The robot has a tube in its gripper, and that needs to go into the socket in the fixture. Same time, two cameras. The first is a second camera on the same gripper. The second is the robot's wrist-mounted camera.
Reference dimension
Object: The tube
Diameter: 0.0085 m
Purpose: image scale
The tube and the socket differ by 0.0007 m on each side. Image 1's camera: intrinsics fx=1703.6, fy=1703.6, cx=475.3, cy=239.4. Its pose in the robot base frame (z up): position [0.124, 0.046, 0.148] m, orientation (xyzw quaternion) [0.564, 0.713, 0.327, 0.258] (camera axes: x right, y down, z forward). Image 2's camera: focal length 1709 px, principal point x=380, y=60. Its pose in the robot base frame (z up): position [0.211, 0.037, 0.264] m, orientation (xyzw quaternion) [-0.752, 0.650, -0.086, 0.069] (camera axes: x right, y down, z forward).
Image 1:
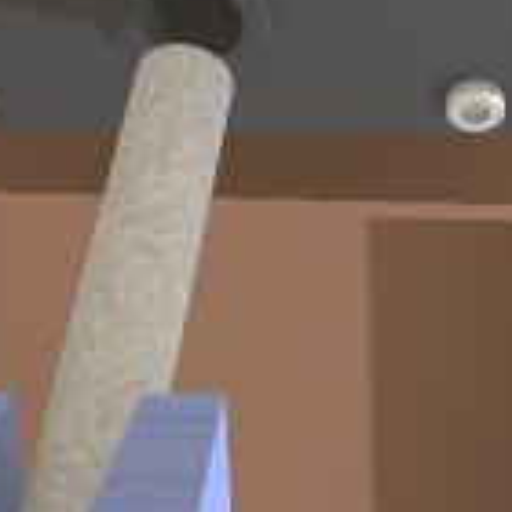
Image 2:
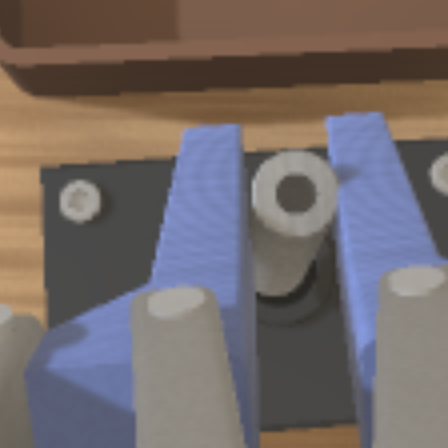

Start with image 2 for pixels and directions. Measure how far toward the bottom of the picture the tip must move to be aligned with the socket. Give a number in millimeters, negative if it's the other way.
0.0

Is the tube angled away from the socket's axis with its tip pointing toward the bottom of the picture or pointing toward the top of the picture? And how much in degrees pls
0°
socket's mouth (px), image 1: x=187, y=22
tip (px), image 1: x=185, y=79
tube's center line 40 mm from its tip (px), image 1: x=96, y=456
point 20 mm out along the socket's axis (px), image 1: x=161, y=182
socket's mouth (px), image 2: x=279, y=268
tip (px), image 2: x=274, y=263
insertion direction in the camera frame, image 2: [-0.04, 0.22, 0.98]
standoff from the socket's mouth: 7.5 mm
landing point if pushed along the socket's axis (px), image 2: x=275, y=269
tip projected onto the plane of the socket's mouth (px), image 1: x=194, y=22

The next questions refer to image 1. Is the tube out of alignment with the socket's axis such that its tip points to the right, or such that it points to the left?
right

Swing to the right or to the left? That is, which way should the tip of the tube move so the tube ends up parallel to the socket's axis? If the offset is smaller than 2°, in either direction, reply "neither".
left
